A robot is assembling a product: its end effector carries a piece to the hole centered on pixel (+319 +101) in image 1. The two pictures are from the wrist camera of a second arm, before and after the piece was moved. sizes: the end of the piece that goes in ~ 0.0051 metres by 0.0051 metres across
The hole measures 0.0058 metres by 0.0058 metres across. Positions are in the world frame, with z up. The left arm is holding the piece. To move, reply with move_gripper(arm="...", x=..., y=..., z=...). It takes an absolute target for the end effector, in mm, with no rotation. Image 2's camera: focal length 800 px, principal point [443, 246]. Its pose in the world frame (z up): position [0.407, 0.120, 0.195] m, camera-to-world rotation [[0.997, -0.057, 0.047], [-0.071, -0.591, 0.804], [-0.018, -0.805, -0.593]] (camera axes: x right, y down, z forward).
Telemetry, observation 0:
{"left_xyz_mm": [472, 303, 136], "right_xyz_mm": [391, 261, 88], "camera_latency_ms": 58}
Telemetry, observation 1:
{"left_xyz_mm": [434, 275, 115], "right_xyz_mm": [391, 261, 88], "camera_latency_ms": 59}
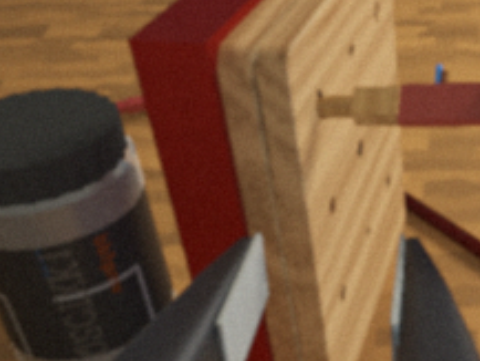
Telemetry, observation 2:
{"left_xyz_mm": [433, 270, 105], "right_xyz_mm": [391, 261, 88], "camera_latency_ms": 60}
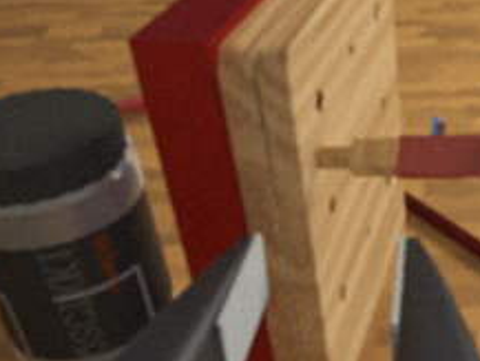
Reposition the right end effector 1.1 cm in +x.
move_gripper(arm="right", x=402, y=261, z=88)

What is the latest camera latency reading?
60 ms

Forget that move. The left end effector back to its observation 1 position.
move_gripper(arm="left", x=434, y=275, z=115)
